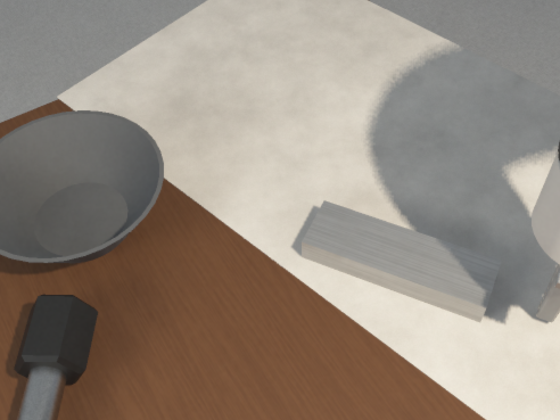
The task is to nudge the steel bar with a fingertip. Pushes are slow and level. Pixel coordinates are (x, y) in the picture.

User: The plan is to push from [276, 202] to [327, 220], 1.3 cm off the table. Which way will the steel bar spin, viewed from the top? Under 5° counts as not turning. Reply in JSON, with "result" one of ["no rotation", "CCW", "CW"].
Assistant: {"result": "no rotation"}
